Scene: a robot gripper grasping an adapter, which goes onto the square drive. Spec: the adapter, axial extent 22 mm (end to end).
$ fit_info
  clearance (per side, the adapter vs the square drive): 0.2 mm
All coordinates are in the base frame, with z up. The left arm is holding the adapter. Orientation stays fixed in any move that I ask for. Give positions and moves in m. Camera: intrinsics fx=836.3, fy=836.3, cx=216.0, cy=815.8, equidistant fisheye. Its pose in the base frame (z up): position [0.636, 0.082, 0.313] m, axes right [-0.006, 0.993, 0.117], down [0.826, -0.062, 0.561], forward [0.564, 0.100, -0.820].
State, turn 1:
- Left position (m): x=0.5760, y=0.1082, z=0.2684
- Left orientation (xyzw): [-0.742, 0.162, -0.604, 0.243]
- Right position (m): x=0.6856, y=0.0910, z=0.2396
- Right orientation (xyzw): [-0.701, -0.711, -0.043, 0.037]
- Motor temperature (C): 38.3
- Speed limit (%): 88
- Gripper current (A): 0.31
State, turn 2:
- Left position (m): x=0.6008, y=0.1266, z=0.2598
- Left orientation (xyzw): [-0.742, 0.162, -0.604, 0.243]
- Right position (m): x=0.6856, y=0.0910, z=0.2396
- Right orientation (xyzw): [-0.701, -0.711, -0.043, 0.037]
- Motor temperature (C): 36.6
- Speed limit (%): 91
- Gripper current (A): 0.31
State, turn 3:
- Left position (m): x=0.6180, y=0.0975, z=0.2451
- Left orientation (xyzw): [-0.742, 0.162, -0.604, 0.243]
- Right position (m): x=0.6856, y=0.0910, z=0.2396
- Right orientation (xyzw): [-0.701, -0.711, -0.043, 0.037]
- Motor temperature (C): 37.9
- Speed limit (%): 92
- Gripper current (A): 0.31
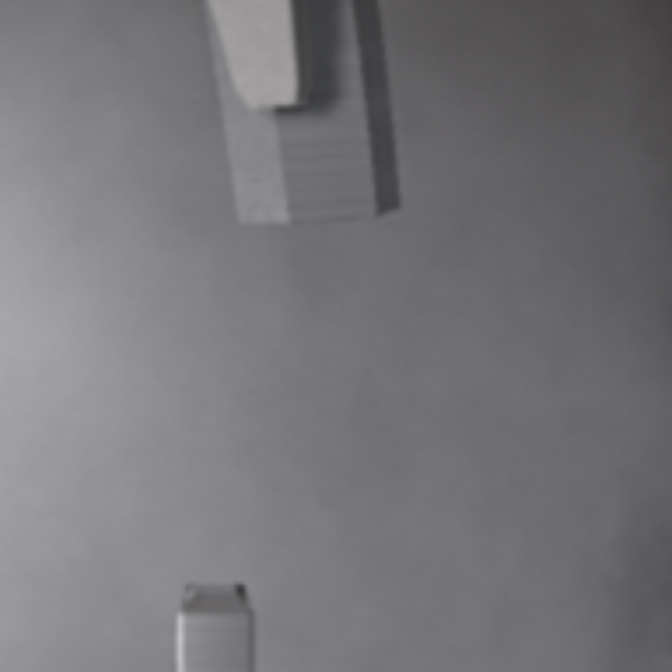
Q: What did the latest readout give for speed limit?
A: 92%
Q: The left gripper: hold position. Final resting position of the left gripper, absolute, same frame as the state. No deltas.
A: x=0.6180, y=0.0975, z=0.2451
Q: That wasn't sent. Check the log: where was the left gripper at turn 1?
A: x=0.5760, y=0.1082, z=0.2684
